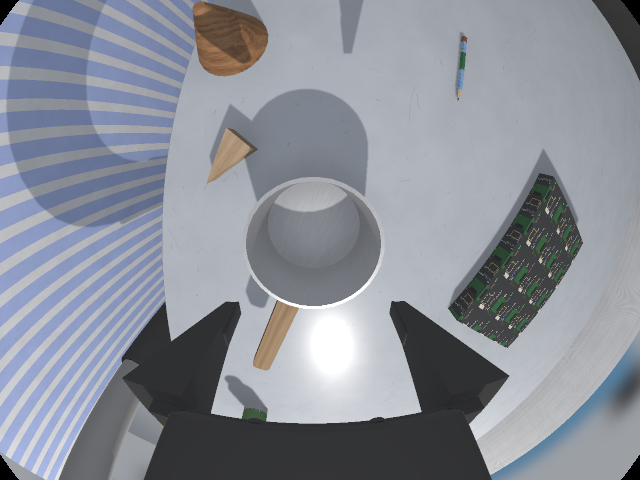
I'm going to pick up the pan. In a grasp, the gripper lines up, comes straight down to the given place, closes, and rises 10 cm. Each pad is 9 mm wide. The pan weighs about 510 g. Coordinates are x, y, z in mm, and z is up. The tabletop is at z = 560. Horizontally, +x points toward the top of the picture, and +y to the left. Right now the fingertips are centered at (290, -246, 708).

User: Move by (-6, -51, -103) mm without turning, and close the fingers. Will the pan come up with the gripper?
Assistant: Yes
